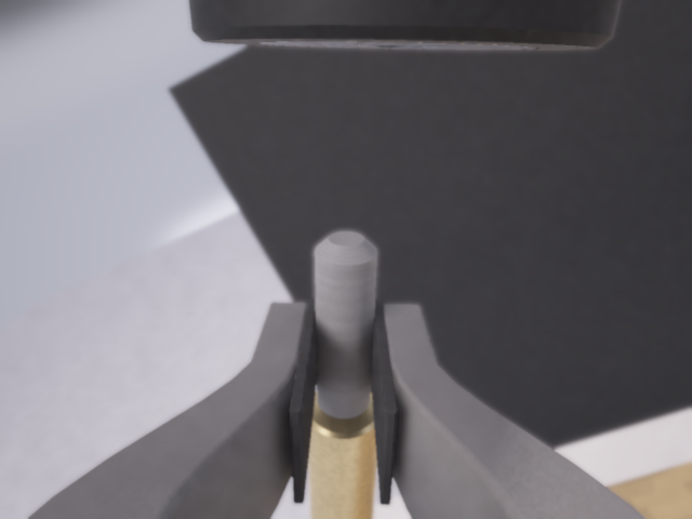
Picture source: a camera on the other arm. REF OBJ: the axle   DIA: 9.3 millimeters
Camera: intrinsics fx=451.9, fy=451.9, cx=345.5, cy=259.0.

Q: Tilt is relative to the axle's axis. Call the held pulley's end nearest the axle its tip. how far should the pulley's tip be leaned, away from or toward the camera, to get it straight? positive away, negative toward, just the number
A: +3°
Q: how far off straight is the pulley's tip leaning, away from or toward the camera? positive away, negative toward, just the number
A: -3°
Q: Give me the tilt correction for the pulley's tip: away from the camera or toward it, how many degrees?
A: Away from the camera, 3°
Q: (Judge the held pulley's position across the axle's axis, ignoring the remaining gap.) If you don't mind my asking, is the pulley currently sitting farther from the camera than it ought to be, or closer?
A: closer
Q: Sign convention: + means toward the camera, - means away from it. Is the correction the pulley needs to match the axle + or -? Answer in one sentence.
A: The correction is -.
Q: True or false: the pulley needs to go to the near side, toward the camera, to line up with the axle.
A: False
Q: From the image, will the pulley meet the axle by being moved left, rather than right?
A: Yes
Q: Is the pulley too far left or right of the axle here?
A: right
